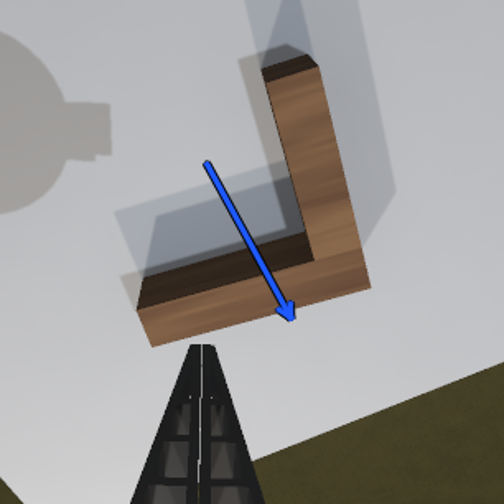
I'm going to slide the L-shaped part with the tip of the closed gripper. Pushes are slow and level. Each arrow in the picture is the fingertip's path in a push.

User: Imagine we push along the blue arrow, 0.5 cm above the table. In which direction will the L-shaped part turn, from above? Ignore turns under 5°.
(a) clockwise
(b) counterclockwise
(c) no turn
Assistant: b

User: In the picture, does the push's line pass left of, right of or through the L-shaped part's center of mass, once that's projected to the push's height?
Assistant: Left of it
